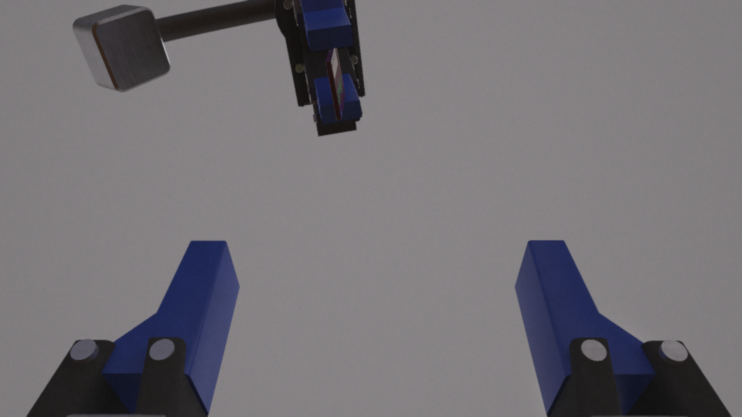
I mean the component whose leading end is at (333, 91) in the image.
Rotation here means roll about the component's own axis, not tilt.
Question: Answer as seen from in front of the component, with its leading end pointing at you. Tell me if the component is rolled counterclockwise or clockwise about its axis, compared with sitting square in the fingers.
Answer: counterclockwise

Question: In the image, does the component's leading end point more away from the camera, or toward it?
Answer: toward

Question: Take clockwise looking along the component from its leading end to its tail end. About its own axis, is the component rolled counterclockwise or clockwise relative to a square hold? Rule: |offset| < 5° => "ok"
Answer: ok
